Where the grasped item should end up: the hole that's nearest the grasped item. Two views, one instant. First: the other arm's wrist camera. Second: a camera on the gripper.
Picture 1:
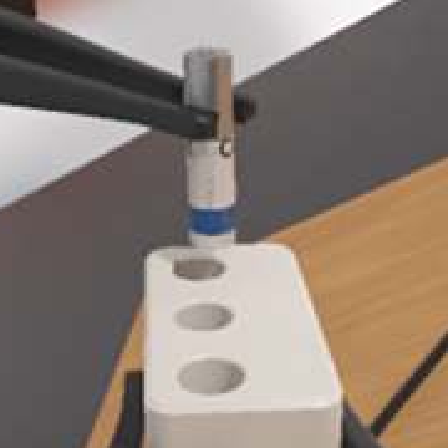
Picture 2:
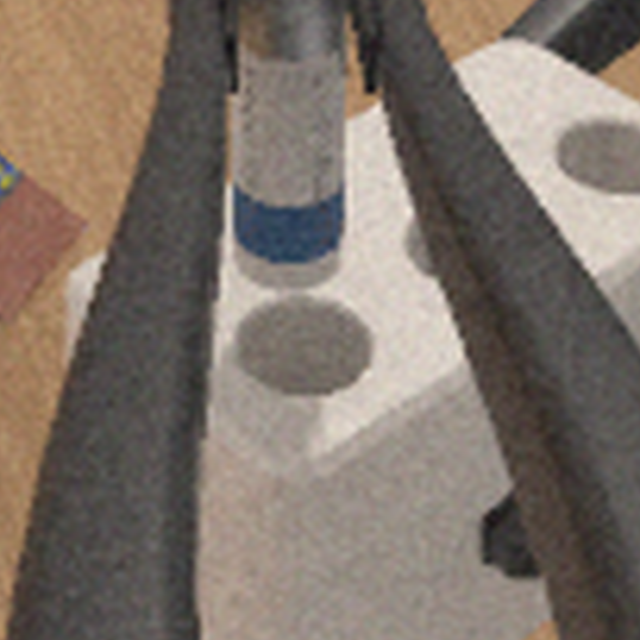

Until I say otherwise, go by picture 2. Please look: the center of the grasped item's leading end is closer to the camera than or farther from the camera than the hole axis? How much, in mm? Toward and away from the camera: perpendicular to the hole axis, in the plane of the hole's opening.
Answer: 3.4 mm farther

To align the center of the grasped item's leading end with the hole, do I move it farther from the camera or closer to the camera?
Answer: Closer

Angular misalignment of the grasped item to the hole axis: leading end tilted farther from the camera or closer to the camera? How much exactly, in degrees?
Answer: 1° farther

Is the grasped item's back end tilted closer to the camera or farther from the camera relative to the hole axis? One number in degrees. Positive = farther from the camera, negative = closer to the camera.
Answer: -1

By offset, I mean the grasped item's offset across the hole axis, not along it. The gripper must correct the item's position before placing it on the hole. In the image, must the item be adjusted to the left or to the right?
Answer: To the right

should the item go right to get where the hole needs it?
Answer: yes
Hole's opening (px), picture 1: (198, 267)
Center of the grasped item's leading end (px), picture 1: (213, 241)
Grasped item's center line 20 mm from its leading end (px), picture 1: (210, 159)
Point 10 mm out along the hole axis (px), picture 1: (197, 229)
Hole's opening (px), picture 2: (303, 344)
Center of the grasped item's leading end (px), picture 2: (287, 257)
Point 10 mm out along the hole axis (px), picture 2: (304, 257)
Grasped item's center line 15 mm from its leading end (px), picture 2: (288, 125)
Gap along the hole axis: 7.3 mm
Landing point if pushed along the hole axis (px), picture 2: (287, 319)
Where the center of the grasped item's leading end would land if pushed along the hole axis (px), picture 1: (213, 269)
